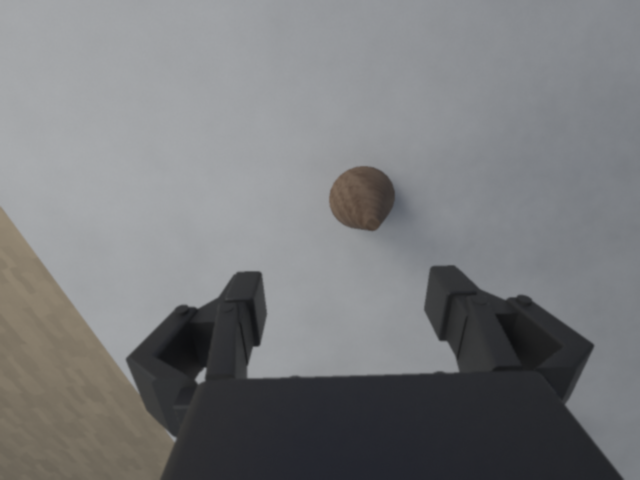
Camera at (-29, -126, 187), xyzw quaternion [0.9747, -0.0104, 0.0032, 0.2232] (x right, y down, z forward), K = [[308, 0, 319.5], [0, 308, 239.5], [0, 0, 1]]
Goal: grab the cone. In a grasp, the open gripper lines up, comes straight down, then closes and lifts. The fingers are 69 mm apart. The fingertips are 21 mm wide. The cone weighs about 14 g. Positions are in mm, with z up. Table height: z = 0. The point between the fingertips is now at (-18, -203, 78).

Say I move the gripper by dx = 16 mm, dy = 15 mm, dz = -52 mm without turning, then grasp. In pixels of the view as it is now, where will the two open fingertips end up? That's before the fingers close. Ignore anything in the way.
(305, 215) and (429, 212)

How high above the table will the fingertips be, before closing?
26 mm

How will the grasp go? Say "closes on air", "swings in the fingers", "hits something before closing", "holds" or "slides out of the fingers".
holds
